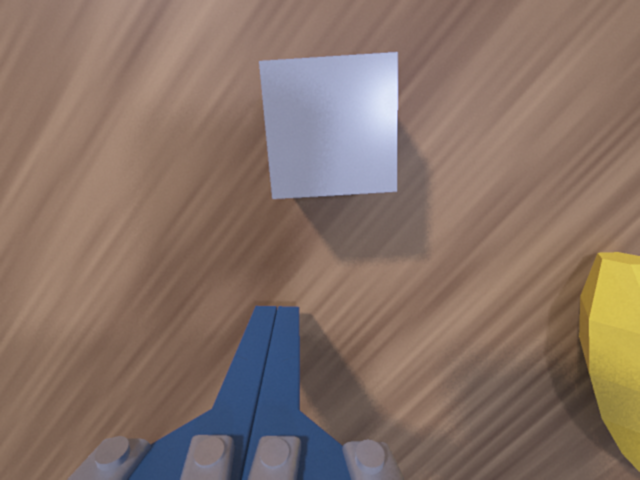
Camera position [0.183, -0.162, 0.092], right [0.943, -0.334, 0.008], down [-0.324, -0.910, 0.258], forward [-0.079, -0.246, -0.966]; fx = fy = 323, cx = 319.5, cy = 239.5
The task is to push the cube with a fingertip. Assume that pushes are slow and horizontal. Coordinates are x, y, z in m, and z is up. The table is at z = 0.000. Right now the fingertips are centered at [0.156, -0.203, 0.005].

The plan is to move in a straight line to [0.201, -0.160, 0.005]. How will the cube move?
It slides, and turns counterclockwise by about 35° (seen from above).
